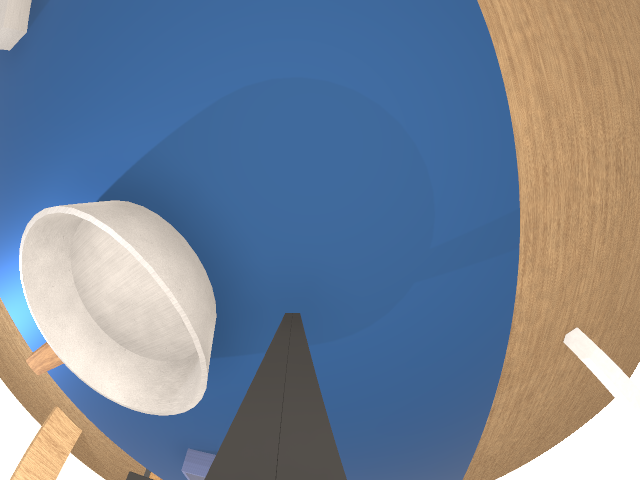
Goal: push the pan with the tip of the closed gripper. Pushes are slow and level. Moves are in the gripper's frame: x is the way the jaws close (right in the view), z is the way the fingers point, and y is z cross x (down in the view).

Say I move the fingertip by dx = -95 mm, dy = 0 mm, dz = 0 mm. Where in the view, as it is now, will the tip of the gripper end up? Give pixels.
(158, 309)

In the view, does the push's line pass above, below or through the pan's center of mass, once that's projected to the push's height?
Through it

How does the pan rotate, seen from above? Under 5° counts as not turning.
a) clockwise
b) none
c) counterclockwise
b
